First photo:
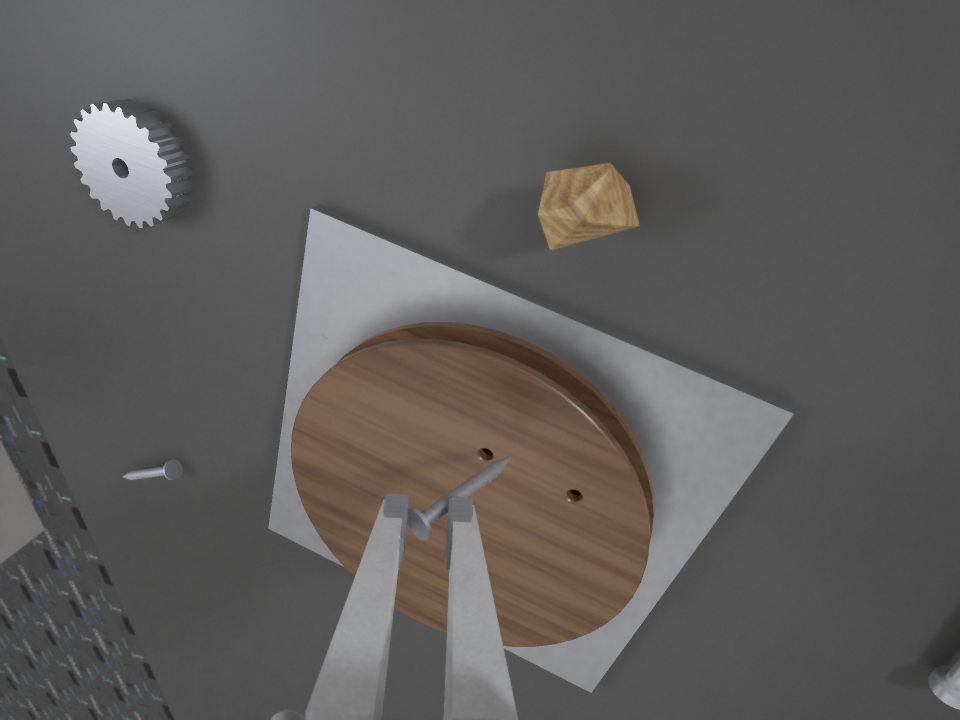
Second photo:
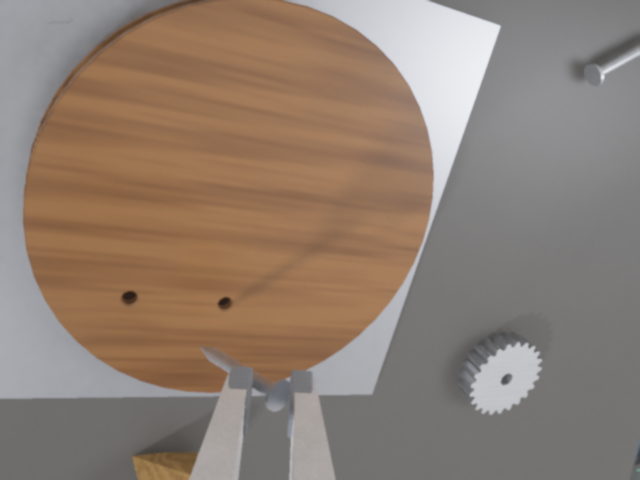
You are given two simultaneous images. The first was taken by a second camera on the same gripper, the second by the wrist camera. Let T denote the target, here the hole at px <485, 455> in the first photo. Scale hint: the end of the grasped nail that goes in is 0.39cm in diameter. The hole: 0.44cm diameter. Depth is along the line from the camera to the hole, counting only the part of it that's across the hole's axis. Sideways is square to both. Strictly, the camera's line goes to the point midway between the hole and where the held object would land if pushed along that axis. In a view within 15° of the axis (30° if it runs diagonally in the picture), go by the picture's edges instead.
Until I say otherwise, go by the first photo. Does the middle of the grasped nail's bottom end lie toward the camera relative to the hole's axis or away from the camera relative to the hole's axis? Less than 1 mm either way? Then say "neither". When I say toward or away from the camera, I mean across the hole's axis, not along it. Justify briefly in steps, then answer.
The first photo: tip at [510, 457], hole at [485, 455]
The second photo: tip at [200, 346], hole at [225, 304]
Let g be the gap along the axis, d the offset away from the first photo's camera, and s the offset to the right in the first photo
s ≈ 6.5 mm
In the first photo it looks -2.8 mm out along the axis: 0.66 g + 0.75 d - 0.02 s = -2.8
In the second photo it looks 8.0 mm out along the axis: 0.54 g - 0.66 d - 0.53 s = 8.0
Solving: g = 8.1 mm, d = -10.7 mm
So: Toward
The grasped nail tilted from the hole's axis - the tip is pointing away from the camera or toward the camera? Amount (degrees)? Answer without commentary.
12 deg toward
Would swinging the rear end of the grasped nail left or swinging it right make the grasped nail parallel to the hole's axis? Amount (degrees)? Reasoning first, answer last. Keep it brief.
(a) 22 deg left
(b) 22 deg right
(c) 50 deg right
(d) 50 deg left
Tip at [510, 457]
30 mm back along its center line: [429, 516]
If it were straight, that would be at [473, 532]
The difference has a component of 47.2 px left
At about 4.18 px/mm, that's 47.2 / 4.18 = 11.3 mm
Its rear end leans asin(11.3 / 30) = 22° that way, so its tip points right
So: b
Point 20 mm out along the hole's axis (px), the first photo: [461, 498]
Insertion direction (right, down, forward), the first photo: [0.33, -0.46, 0.82]
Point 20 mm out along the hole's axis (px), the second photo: [242, 339]
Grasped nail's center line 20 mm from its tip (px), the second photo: [244, 374]
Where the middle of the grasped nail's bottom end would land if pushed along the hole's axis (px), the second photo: [195, 332]
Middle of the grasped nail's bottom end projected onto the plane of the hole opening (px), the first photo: [518, 440]
